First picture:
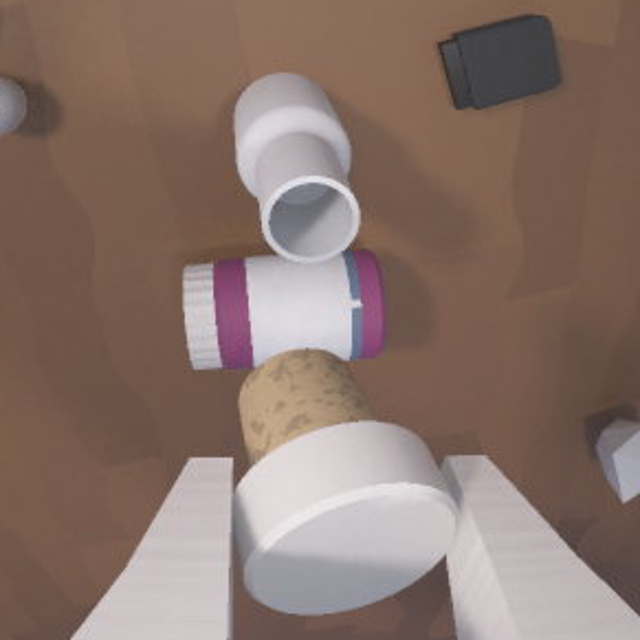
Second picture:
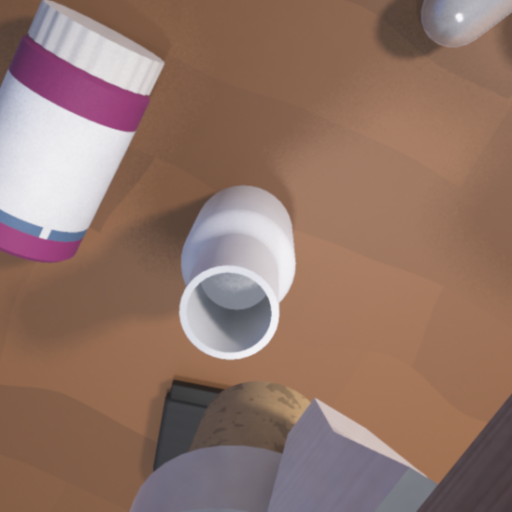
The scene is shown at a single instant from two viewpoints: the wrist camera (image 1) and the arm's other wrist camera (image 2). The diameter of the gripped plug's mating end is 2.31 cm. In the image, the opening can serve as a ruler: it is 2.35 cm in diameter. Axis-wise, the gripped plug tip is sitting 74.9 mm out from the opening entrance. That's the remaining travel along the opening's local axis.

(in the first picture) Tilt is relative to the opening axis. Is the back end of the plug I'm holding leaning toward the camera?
No.
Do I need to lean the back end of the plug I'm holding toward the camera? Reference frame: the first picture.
Yes.
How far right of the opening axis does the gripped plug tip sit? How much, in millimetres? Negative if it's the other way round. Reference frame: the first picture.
-10
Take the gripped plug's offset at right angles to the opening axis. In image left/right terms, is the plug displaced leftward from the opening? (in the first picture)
Yes
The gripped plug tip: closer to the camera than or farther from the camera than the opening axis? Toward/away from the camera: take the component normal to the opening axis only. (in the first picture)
Closer
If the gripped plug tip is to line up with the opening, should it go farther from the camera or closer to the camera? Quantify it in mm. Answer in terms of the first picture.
8 mm farther
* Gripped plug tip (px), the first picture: (296, 394)
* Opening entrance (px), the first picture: (311, 220)
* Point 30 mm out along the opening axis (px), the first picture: (326, 279)
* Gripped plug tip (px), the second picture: (263, 434)
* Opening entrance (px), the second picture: (228, 313)
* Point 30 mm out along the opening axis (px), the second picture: (220, 359)
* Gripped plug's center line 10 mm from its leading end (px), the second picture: (256, 475)
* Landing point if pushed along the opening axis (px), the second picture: (268, 289)
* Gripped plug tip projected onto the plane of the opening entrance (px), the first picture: (268, 204)
